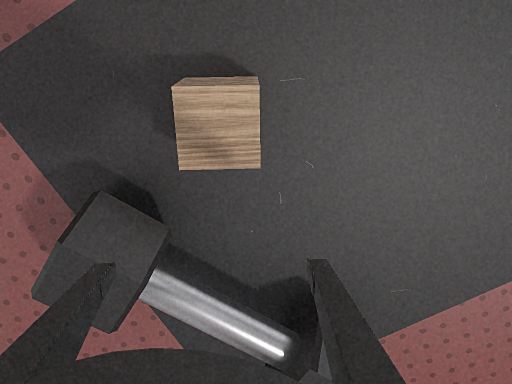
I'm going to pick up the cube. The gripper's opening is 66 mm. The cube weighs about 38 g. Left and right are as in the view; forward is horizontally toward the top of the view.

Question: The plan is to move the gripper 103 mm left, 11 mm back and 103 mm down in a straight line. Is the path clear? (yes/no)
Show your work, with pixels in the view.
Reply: Path of the gripper's tip: (211, 266) to (51, 190)
Height above the table: 106 mm to 3 mm
After 114 mm, a finger hits the dumbbell at (135, 208).
Answer: no
